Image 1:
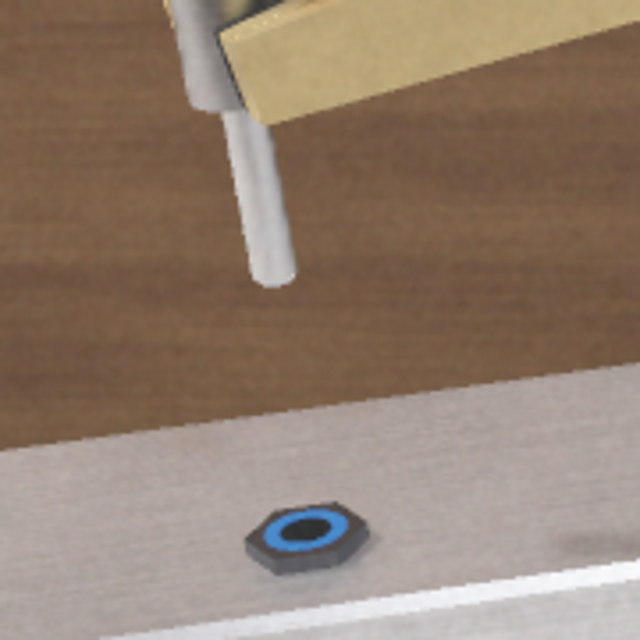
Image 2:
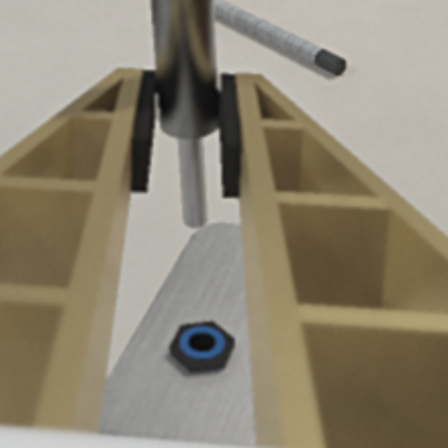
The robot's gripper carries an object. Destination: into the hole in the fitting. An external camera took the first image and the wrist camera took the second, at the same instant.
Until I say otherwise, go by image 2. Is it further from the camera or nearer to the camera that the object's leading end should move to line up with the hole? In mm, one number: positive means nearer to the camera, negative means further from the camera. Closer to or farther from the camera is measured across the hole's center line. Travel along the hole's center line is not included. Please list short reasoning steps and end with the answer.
Image 2: tip at (195,223), hole at (202,342)
Image 1: tip at (276,279), hole at (305,530)
Let g be the gap along the axis, d the offset away from image 2's camera, and s the offset to the right in image 2
s ≈ 0.1 mm
In image 2 it looks 17.5 mm out along the axis: 0.74 g + 0.67 d = 17.5
In image 1 it looks 1.3 mm across the axis (right is positive): -0.96 d - 0.29 s = 1.3
Solving: g = 24.9 mm, d = -1.4 mm
So: -1.4
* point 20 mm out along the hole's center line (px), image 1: (270,334)
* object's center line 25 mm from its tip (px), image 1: (228,16)
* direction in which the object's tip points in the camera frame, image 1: [0.06, 0.90, 0.44]
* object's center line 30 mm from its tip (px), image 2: (185,52)
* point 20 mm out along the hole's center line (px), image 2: (196,243)
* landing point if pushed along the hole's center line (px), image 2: (202,348)
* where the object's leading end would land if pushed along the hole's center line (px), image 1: (319,525)
